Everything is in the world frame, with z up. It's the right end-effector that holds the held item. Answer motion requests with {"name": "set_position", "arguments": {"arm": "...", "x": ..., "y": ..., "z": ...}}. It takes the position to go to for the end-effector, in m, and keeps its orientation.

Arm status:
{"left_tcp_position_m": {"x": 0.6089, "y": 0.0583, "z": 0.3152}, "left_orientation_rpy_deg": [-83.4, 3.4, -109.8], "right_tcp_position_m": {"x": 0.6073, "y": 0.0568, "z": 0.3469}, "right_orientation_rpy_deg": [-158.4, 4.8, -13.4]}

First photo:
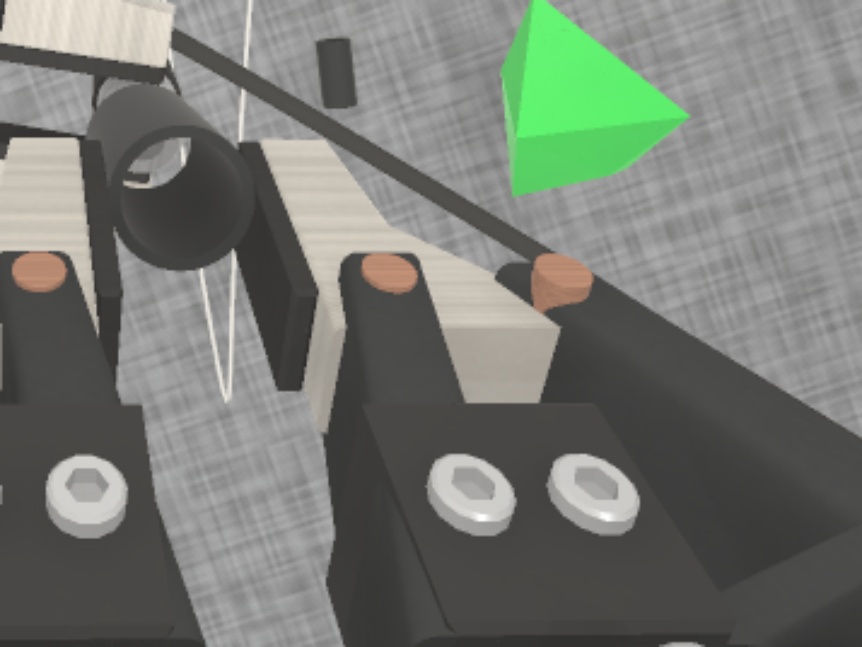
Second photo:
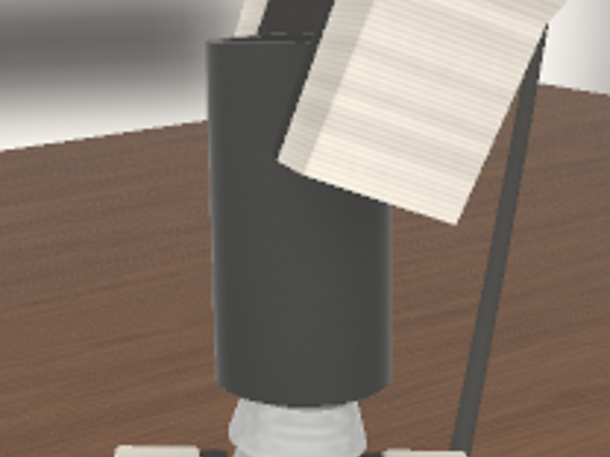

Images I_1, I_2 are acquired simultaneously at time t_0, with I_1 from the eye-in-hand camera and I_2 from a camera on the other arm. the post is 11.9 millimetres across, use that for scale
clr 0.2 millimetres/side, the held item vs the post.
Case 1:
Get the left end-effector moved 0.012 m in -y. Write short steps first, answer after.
Now at {"x": 0.6089, "y": 0.0583, "z": 0.3152}
Move by {"x": 0.0000, "y": -0.0120, "z": 0.0000}
x: 0.6089 + 0.0000 = 0.6089
y: 0.0583 - 0.0120 = 0.0463
z: 0.3152 + 0.0000 = 0.3152
Final answer: {"name": "set_position", "arguments": {"arm": "left", "x": 0.6089, "y": 0.0463, "z": 0.3152}}

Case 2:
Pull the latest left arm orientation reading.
[-83.4, 3.4, -109.8]
